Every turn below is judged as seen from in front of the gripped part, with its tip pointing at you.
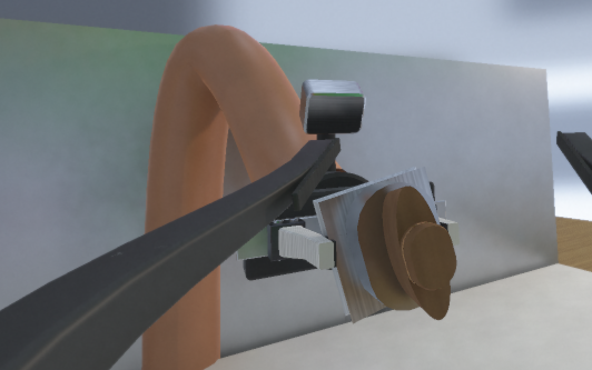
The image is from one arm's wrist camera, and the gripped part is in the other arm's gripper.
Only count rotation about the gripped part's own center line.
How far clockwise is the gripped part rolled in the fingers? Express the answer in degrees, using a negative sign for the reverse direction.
-14
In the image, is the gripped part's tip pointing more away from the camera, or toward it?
Toward
